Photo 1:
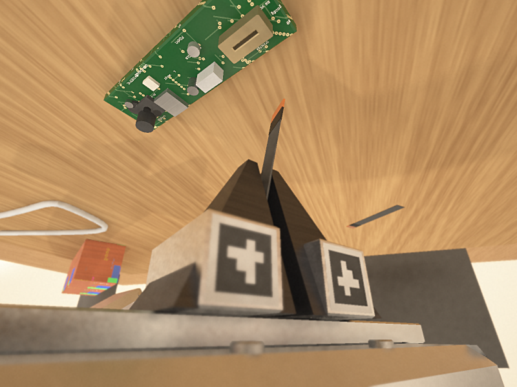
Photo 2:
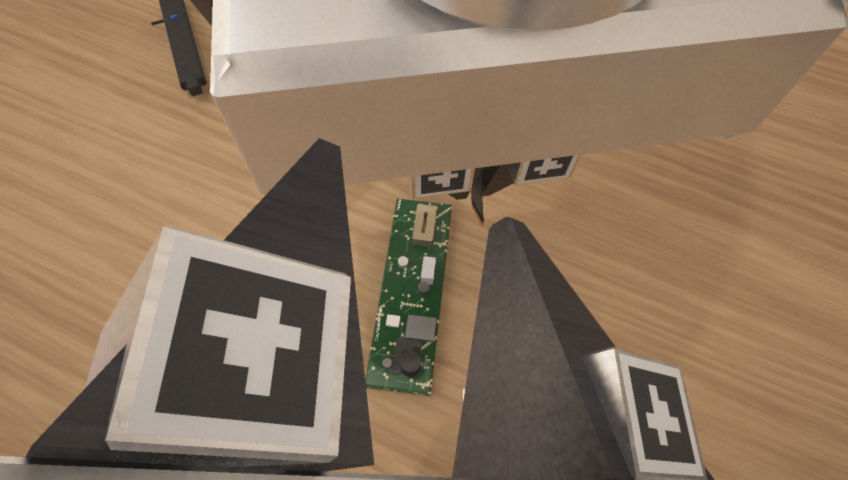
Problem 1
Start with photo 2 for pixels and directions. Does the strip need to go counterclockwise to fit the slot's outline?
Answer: No
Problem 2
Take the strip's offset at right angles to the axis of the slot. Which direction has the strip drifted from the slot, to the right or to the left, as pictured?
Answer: It has drifted to the right.
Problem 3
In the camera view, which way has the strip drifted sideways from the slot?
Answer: To the right
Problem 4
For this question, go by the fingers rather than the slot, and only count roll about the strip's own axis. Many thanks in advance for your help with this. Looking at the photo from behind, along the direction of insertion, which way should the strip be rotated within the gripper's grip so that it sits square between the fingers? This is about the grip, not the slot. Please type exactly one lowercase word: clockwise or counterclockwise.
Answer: clockwise
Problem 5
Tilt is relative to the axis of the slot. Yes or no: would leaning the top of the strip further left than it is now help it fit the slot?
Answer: no
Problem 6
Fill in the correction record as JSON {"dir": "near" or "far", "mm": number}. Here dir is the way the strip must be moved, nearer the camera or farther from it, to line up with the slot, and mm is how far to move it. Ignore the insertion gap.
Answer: {"dir": "far", "mm": 1.3}
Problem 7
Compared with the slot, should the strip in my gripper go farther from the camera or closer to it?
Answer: It should go farther from the camera.
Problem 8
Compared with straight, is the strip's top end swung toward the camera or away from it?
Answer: The top end is swung toward the camera.
